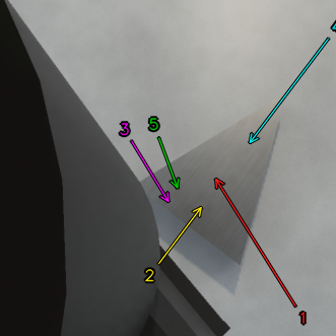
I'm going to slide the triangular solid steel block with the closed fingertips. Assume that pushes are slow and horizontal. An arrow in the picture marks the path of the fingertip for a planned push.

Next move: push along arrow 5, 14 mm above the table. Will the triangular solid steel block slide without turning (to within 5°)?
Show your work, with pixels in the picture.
The push goes from [158, 137] to [177, 187].
In the picture, it goes mostly down.
The center of mass is at [220, 181].
The push's line passes left of the center of mass.
Pushing down, left of the center of mass, turns it counterclockwise.
Answer: No
